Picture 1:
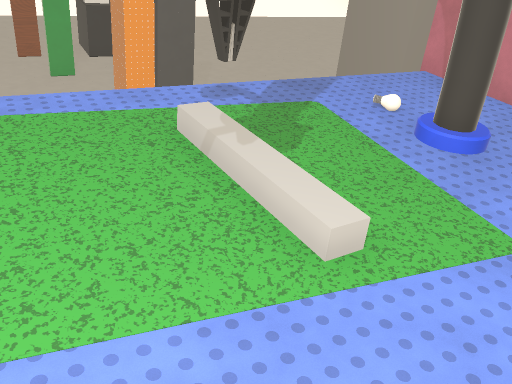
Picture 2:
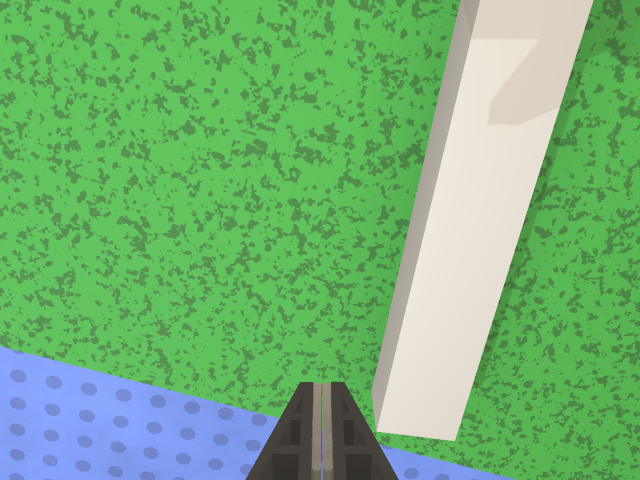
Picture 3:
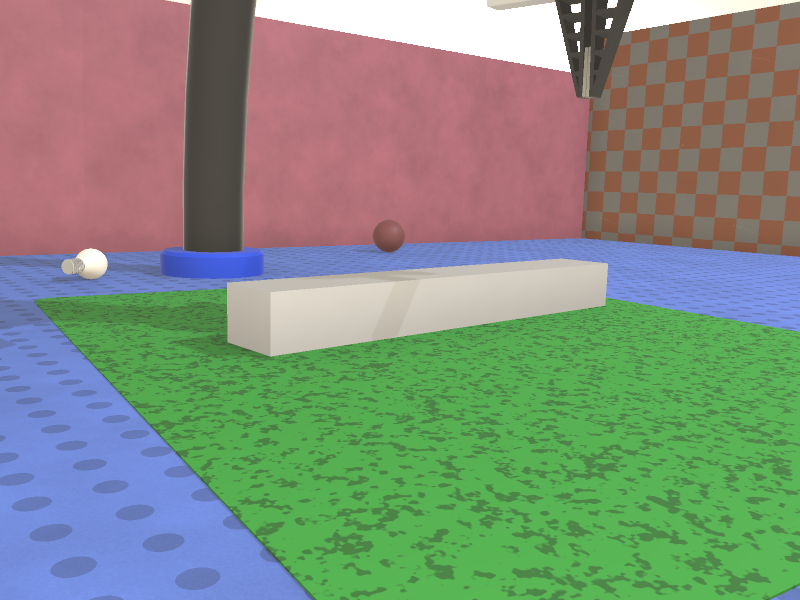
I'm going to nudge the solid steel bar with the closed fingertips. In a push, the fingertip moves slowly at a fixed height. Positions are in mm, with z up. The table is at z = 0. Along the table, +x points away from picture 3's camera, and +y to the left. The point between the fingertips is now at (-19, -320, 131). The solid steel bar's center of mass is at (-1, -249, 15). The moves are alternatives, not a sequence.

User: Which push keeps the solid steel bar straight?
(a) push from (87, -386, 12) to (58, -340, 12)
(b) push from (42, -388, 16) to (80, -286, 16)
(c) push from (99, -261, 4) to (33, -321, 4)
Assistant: (a)

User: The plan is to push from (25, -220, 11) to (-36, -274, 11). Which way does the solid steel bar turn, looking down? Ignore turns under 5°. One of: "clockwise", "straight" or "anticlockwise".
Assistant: anticlockwise

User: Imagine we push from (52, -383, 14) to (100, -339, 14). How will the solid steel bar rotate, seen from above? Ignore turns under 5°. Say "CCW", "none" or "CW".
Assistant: CCW

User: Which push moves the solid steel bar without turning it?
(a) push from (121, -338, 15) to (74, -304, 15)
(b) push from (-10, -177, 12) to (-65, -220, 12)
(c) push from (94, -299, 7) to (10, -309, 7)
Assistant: (a)

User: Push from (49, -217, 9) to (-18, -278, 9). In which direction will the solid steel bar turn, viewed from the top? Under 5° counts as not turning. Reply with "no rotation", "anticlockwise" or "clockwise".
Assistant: clockwise
